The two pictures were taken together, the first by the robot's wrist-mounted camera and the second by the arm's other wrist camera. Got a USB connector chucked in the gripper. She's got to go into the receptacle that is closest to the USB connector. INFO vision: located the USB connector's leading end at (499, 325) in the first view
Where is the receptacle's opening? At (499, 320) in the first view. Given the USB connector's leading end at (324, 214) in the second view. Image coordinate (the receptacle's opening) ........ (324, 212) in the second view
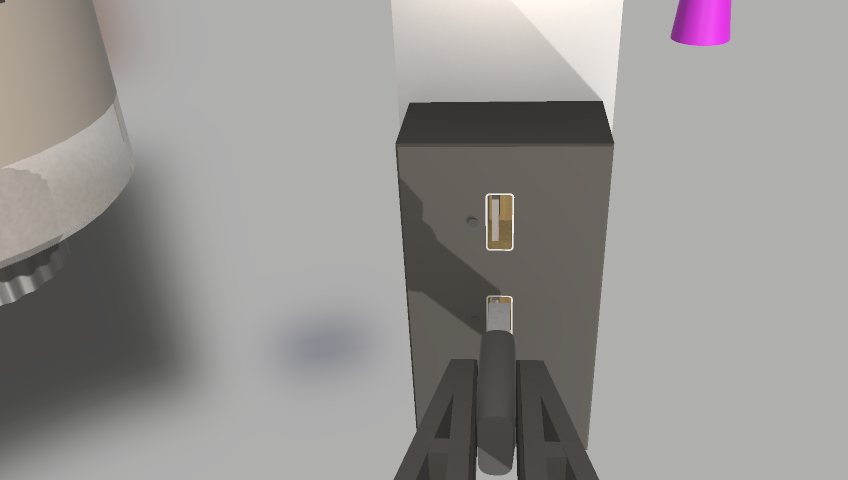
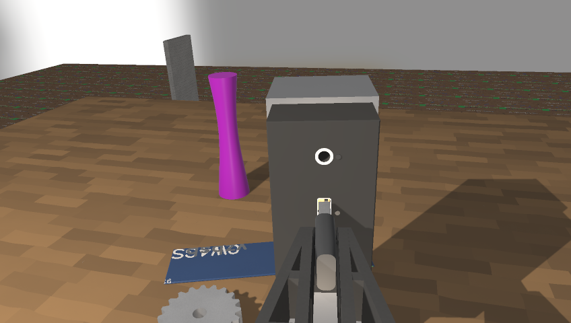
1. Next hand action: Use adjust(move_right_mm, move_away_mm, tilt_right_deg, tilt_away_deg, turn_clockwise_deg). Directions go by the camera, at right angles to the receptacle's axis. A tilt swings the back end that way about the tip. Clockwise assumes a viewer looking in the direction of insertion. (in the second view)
adjust(0.0, 0.0, 0, 0, 0)
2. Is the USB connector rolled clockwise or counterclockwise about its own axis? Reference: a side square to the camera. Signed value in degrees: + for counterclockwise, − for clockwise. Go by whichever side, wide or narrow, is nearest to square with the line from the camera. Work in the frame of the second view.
-2
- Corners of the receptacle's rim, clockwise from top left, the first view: (487, 296), (511, 297), (510, 343), (488, 342)
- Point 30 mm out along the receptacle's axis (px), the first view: (496, 420)
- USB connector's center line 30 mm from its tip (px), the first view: (495, 426)
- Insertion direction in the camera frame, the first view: [0.11, -0.51, 0.85]
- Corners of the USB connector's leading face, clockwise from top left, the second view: (318, 201), (330, 201), (329, 227), (318, 227)
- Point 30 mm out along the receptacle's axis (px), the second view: (325, 259)
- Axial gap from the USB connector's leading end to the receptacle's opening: 1.6 mm
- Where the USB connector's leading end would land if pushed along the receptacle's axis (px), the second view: (324, 212)
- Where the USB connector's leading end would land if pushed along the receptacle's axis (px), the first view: (499, 320)
